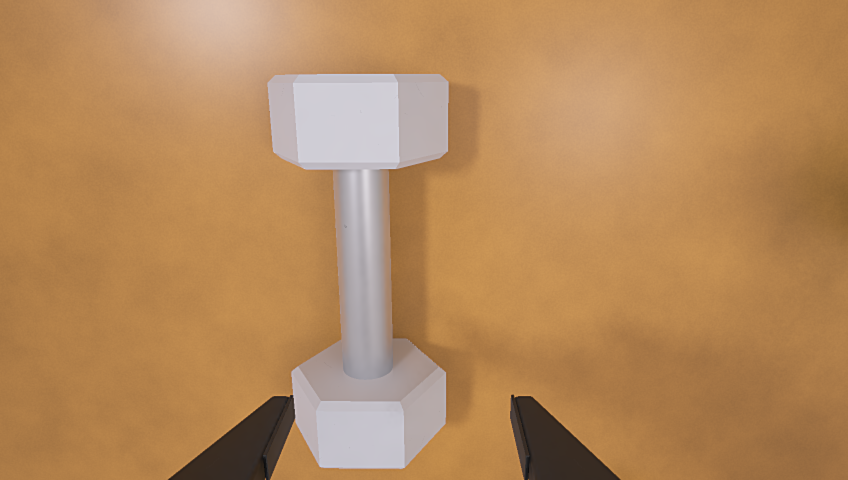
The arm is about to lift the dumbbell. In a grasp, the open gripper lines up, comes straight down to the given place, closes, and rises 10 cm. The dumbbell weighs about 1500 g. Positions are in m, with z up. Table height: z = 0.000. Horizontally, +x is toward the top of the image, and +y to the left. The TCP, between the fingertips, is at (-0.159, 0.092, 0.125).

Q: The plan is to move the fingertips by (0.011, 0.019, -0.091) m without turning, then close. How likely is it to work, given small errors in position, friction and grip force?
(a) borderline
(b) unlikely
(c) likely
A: a

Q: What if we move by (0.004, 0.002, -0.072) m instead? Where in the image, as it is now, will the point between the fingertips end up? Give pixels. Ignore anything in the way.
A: (407, 299)

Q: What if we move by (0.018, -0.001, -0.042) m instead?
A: (411, 295)

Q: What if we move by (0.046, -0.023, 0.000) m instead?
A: (483, 258)
